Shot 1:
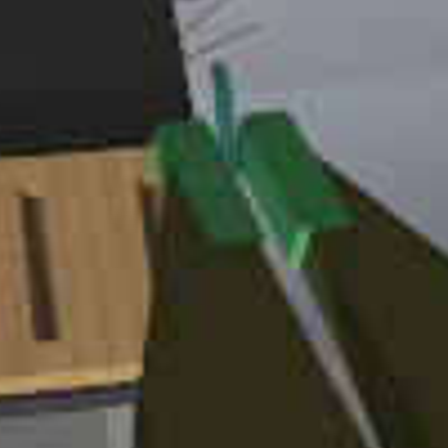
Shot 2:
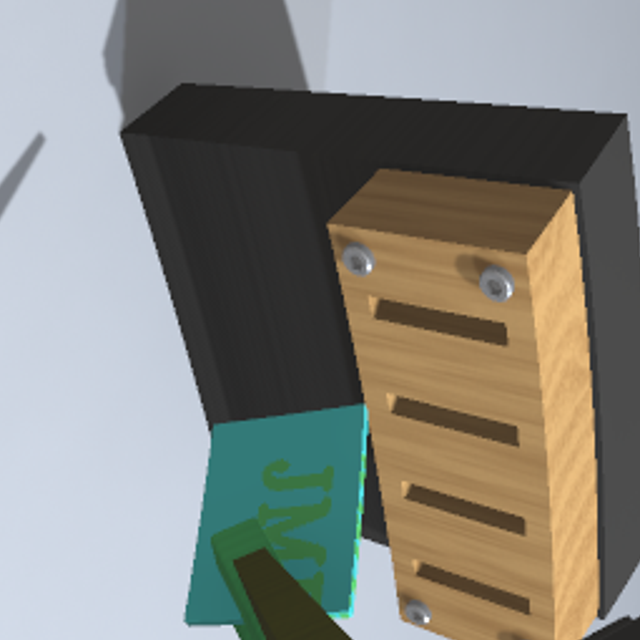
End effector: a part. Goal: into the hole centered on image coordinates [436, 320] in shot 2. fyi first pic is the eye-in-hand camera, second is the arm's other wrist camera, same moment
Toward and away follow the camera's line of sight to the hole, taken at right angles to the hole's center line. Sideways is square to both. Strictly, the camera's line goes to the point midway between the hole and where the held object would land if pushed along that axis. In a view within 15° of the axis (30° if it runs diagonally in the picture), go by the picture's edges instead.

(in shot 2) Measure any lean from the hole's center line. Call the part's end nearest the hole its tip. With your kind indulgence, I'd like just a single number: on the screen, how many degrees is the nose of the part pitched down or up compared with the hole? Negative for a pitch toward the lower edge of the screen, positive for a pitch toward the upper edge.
+34°
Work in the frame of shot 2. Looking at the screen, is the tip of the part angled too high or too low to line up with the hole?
Too high
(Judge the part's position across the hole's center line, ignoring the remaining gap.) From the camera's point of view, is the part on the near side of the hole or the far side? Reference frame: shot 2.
The far side.
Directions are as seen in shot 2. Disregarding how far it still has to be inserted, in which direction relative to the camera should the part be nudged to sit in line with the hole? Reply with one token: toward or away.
toward
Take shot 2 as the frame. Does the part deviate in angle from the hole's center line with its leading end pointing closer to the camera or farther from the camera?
Farther
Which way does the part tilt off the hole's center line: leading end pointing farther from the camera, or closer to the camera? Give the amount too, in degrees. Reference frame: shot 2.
2° farther
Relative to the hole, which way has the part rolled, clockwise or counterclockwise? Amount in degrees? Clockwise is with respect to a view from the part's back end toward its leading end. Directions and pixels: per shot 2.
0°
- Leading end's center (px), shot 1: (225, 142)
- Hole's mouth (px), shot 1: (159, 250)
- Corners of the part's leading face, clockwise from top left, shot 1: (210, 63), (224, 61), (238, 220), (224, 222)
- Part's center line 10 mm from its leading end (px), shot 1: (227, 153)
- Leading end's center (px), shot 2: (289, 417)
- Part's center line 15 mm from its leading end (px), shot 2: (280, 509)
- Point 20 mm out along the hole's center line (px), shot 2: (370, 398)
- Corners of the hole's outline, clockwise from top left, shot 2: (367, 295), (505, 323), (508, 347), (372, 318)
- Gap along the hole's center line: 30.4 mm
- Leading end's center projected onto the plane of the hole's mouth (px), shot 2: (395, 301)
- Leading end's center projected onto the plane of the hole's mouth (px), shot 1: (166, 206)
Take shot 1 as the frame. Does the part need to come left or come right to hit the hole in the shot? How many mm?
Left, 2.4 mm
